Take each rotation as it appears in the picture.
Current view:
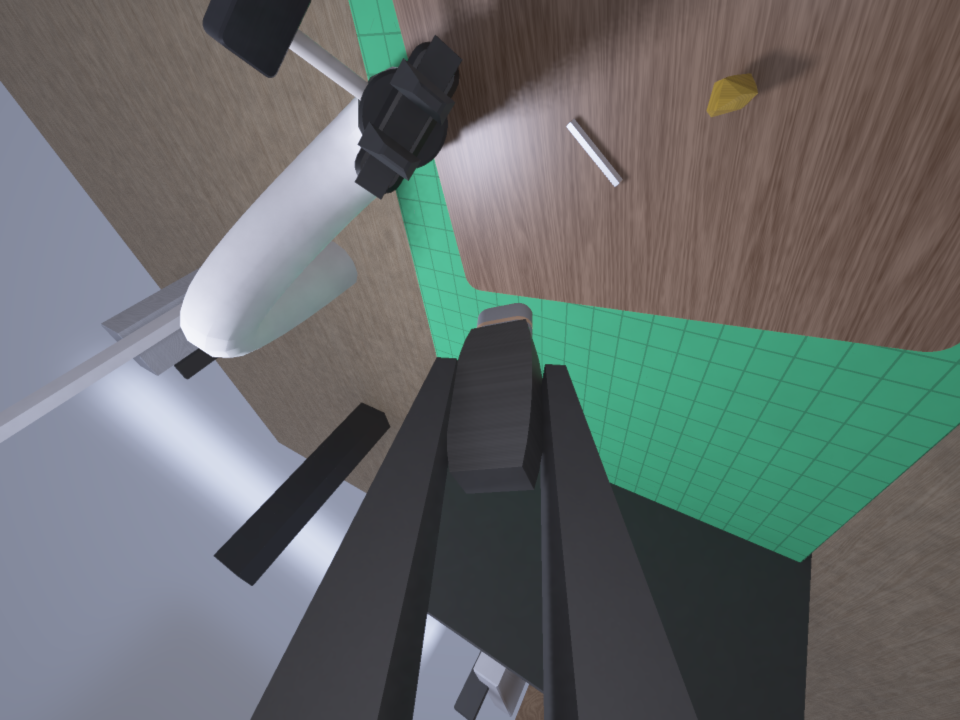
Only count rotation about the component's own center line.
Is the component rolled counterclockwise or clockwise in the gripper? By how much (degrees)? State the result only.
counterclockwise, 18.8°
